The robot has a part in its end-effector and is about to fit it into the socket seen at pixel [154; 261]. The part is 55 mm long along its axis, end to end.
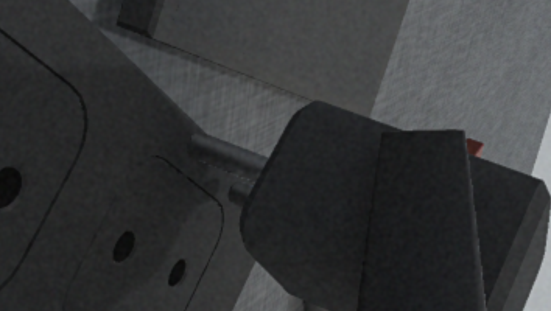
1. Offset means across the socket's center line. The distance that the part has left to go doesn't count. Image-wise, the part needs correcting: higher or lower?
Lower
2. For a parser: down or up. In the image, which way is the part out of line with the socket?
up
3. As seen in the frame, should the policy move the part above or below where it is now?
Below
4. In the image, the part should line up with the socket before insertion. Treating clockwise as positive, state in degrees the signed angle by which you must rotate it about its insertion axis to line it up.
-5°
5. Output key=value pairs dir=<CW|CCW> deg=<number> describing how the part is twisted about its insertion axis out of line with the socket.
dir=CW deg=5
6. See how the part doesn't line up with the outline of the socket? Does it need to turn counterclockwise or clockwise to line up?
counterclockwise
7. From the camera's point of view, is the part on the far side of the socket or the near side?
The far side
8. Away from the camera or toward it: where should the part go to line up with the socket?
Toward it
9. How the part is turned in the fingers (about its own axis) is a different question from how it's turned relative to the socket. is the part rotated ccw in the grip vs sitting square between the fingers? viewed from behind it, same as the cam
yes
